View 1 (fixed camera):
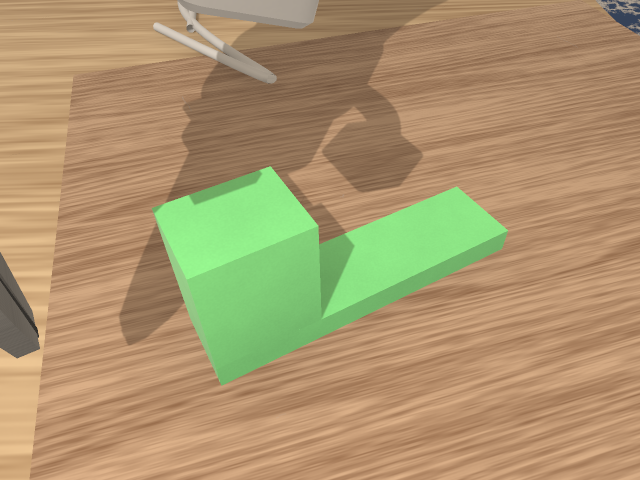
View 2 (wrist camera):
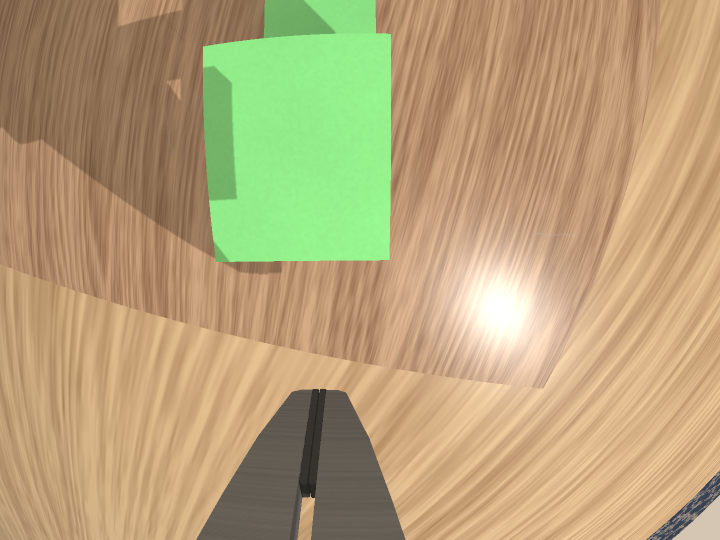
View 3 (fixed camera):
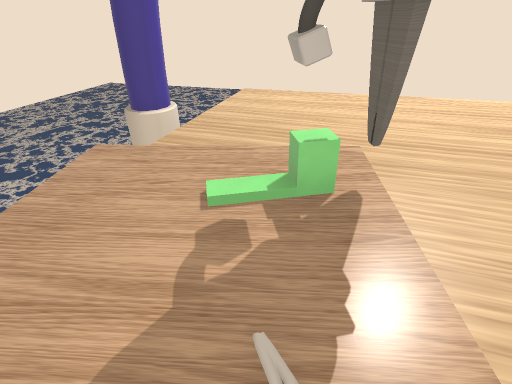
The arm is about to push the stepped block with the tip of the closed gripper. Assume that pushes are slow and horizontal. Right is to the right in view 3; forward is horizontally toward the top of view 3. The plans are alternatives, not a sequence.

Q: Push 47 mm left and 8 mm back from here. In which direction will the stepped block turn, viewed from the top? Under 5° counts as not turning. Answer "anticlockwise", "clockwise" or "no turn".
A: no turn

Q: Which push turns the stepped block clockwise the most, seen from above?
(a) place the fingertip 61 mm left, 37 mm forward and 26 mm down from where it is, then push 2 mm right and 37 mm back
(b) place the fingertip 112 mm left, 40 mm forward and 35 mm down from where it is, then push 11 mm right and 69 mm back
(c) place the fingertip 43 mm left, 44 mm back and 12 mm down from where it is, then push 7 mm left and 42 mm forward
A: (a)

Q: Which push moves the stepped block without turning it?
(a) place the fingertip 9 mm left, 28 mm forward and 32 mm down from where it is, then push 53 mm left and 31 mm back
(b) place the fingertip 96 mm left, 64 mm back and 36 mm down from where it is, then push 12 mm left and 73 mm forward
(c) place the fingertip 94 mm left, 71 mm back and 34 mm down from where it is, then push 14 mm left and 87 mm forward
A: (a)

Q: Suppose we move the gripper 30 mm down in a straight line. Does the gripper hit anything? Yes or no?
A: No

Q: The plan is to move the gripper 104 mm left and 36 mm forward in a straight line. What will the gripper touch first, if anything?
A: The stepped block
